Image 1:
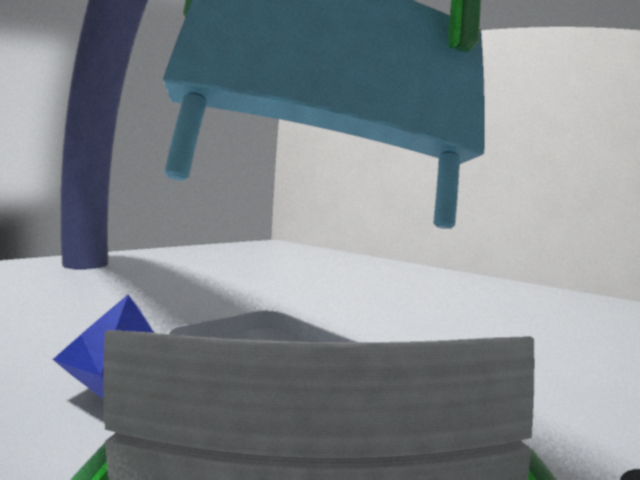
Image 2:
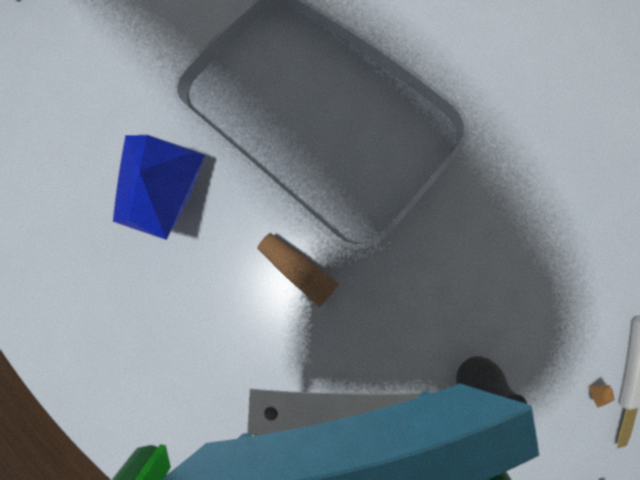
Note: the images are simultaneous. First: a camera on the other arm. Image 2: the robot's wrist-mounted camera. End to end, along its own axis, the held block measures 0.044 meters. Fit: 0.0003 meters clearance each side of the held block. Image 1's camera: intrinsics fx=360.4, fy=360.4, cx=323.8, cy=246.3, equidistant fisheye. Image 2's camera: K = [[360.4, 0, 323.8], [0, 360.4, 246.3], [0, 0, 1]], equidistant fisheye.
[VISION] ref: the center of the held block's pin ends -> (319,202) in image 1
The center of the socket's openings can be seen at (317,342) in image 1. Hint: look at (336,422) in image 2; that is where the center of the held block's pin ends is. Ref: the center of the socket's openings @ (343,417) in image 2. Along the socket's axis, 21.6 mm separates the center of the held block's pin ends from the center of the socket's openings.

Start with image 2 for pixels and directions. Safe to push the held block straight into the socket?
Not yet. Swing the held block's back end 7.2° left and 10.0° up in the image, pivoting on its leading end. Turn it 14.9° clockwise, as seen from its back end. Then guide it straight in.
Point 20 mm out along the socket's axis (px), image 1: (319,212)
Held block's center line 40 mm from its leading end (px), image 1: (349,7)
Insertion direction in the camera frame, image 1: [-0.01, 0.97, -0.24]
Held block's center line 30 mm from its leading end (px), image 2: (340,463)
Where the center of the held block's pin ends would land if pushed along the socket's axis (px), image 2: (343,418)
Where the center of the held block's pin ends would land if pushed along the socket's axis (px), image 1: (317,342)

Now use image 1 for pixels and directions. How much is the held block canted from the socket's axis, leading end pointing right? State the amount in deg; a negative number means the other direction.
-7.3

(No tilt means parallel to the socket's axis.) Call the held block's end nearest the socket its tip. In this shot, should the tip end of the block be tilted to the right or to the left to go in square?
It should be tilted to the right.
